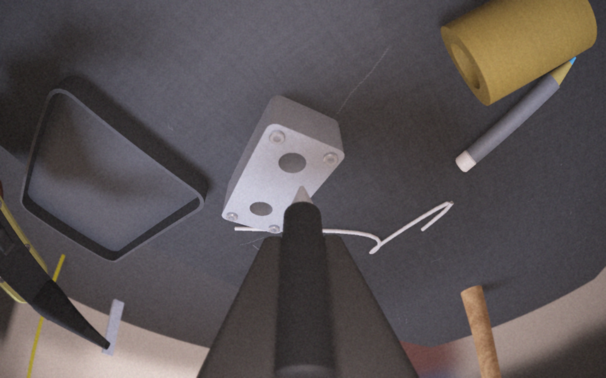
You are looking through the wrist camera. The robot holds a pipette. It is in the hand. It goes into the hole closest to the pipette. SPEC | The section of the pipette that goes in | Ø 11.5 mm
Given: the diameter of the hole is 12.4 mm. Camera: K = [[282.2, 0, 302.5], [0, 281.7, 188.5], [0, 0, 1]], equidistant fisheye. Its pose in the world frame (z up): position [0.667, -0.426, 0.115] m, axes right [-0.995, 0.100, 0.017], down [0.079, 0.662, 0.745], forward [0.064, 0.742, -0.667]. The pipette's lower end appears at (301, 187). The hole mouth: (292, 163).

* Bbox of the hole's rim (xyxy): [278, 152, 306, 173]
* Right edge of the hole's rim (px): (306, 163)
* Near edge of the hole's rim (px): (292, 152)
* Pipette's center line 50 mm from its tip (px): (303, 279)
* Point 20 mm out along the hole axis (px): (291, 197)
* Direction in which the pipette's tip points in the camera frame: [-0.01, -0.53, 0.85]
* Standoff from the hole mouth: 1.07 cm
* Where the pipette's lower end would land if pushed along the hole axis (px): (301, 170)
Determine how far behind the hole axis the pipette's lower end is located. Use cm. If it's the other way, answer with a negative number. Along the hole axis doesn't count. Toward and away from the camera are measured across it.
0.44
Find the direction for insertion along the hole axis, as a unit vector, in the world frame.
[0.00, 0.00, -1.00]
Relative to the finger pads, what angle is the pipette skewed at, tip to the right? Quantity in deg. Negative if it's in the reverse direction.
0
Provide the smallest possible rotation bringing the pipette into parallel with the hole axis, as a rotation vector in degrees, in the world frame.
[-16, 1, 0]
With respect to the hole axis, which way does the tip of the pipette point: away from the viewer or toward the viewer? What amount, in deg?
Away, 16°
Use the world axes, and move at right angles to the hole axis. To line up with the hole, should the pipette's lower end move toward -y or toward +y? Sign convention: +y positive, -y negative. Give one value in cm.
-0.49
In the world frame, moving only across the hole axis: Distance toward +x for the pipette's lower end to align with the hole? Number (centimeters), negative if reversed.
0.36
